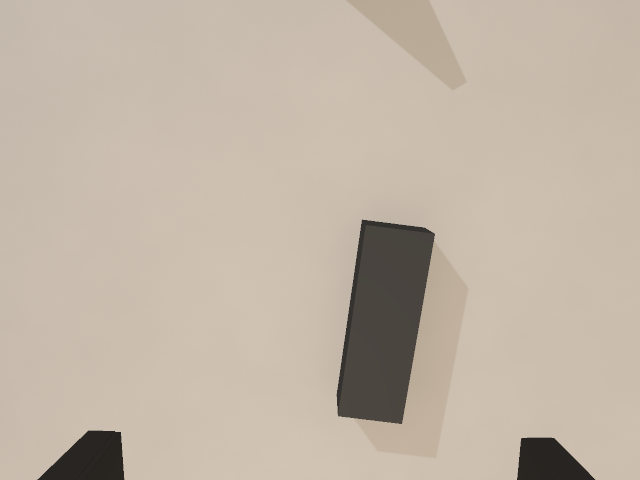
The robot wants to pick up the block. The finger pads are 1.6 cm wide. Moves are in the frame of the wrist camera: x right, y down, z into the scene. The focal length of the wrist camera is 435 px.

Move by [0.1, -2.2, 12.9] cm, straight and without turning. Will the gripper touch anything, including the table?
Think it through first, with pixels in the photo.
Path of the gripper's tip: [320, 461] to [322, 305]
Height above the table: 11.4 cm to -1.6 cm
After 11.5 cm, a finger hits the table at [424, 302].
Answer: Yes

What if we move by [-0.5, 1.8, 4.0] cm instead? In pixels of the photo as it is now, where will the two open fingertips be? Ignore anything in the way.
[160, 451] and [452, 455]

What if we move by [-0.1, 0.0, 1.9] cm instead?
[149, 427] and [487, 432]

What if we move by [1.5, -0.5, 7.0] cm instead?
[232, 362] and [477, 366]

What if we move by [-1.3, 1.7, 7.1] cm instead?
[167, 415] and [411, 419]

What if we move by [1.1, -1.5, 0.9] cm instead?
[176, 391] and [542, 396]

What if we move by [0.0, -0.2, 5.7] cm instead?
[188, 381] and [452, 385]

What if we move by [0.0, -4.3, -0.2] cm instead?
[119, 296] and [522, 302]
